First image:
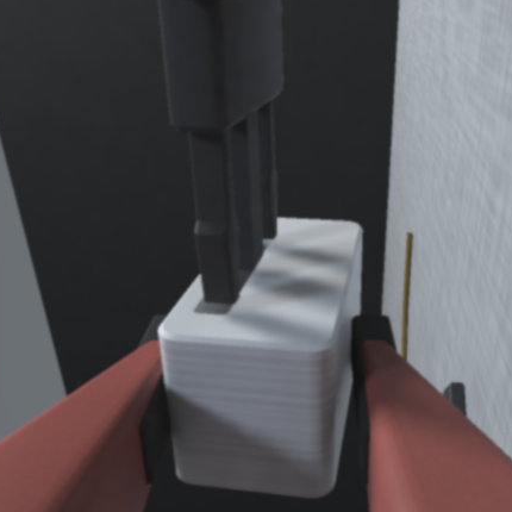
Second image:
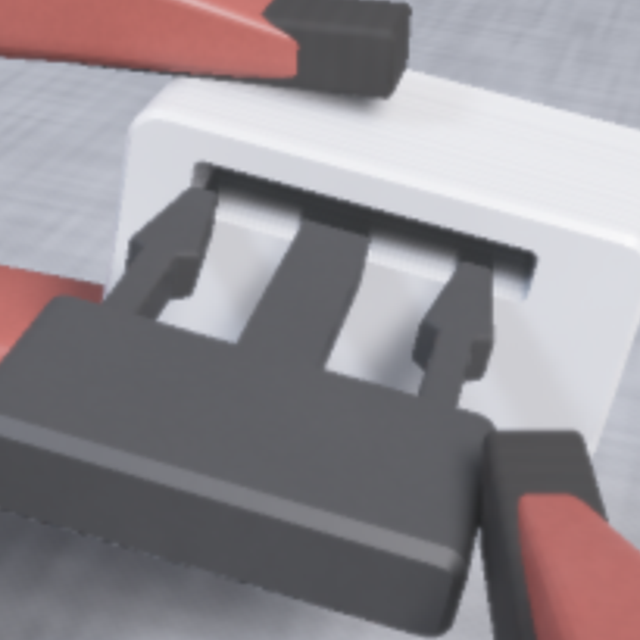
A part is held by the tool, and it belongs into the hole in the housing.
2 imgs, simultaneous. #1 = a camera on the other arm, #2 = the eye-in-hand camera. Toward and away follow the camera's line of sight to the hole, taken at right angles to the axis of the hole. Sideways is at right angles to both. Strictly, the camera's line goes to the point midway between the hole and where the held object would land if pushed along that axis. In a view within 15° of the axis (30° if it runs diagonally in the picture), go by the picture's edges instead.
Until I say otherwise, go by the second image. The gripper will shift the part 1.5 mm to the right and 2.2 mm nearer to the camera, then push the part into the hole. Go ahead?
Yes. It's already straight, so go ahead.
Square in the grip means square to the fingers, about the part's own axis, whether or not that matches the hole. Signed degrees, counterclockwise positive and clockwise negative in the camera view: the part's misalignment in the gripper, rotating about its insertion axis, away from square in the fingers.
-12°
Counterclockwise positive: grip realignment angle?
+12°
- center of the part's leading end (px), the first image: [245, 263]
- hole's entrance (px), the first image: [238, 268]
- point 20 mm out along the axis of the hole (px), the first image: [232, 163]
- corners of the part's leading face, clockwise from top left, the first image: [252, 232], [278, 233], [235, 304], [202, 302]
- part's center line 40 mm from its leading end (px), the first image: [231, 28]
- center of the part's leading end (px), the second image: [333, 250]
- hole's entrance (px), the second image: [359, 231]
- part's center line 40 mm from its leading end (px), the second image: [225, 471]
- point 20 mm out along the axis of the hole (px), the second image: [315, 324]
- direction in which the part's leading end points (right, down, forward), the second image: [0.22, -0.44, 0.87]
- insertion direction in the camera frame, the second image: [0.22, -0.44, 0.87]
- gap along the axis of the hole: 1.9 mm
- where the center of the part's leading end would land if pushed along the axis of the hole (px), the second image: [337, 242]
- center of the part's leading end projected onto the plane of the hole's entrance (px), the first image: [245, 273]
